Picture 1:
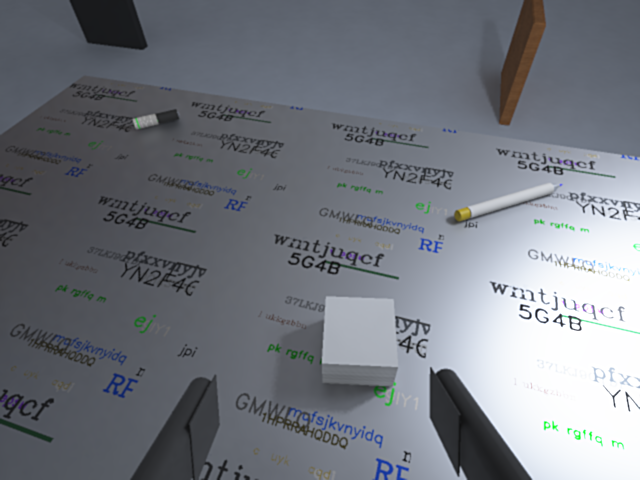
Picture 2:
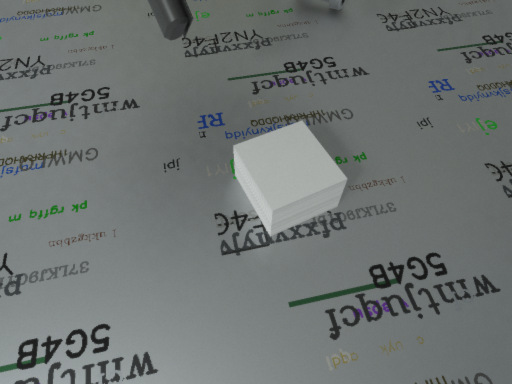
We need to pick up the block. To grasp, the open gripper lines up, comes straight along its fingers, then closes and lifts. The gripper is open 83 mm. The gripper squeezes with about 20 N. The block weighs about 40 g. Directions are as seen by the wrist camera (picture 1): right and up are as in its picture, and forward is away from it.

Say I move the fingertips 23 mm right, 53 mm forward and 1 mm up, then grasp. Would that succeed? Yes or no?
No
